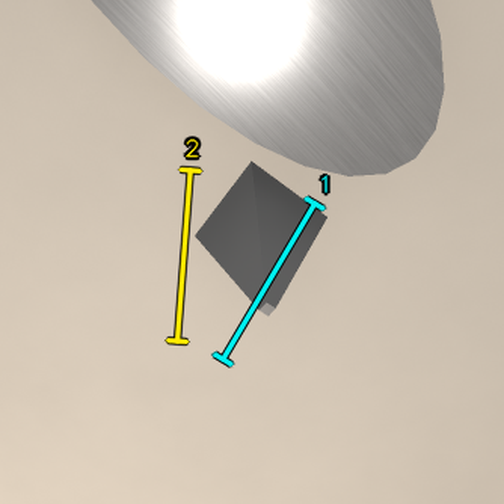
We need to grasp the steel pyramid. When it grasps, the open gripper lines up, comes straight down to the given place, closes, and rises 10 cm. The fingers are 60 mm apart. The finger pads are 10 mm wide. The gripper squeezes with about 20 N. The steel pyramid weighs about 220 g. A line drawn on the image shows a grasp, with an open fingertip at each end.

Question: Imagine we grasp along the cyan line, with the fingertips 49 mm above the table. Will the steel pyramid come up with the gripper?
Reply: Yes
